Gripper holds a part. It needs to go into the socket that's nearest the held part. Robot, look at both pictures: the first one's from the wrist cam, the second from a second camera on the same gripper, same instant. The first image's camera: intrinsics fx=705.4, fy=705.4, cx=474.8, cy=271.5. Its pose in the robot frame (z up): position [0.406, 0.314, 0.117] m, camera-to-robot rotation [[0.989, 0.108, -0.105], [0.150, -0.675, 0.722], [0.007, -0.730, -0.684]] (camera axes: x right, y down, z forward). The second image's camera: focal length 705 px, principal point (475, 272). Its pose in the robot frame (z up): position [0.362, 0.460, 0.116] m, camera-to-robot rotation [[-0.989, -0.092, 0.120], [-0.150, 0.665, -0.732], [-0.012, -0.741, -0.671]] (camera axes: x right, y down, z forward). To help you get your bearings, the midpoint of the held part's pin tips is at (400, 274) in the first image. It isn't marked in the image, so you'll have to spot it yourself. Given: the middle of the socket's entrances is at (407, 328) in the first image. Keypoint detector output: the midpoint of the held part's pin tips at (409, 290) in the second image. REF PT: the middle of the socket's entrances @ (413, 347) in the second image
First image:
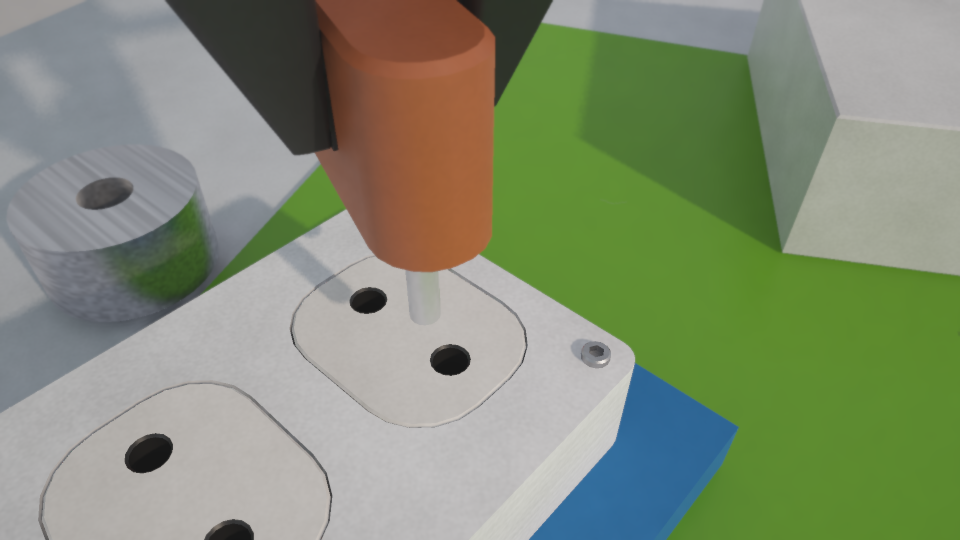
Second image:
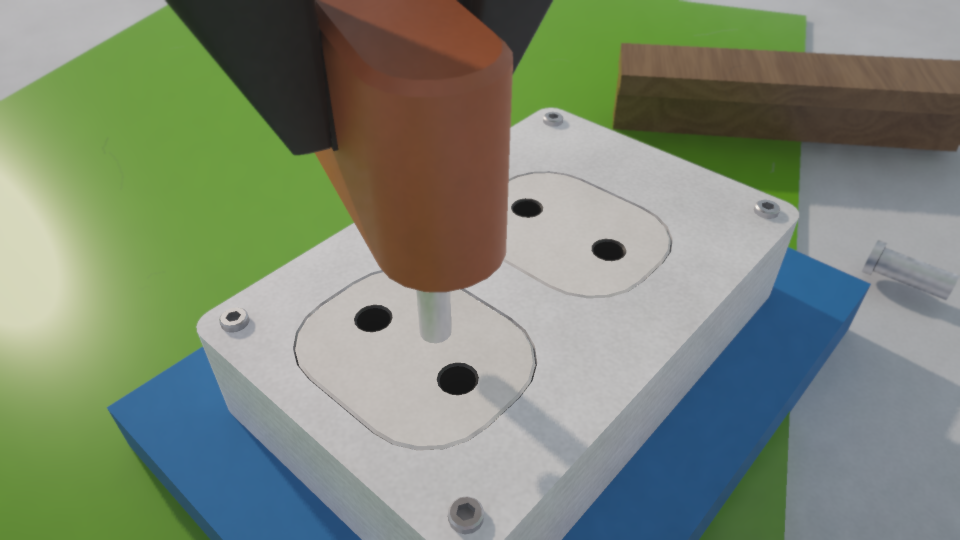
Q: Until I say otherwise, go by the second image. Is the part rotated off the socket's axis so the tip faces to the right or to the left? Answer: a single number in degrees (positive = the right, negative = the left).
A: 0

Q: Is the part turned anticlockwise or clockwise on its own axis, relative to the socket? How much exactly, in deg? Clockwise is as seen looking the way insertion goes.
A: 22 degrees clockwise

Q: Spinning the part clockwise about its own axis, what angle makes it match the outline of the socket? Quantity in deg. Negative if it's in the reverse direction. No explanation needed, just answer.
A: -22

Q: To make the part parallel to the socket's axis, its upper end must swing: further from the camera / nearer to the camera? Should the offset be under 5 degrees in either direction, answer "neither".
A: neither

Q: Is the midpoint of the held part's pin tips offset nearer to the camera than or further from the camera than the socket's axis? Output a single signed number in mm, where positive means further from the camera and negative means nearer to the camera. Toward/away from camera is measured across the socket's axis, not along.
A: 0.2
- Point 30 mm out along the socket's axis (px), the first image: (394, 175)
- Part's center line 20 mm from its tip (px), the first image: (389, 162)
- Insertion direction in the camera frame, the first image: [-0.01, 0.73, 0.68]
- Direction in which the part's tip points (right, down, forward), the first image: [0.00, 0.74, 0.68]
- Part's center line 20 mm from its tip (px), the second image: (399, 176)
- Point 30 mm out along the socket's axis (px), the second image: (397, 190)
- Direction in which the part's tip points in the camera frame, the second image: [0.00, 0.74, 0.68]
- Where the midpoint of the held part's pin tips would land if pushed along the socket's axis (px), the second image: (415, 346)
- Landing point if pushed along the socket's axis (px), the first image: (405, 329)
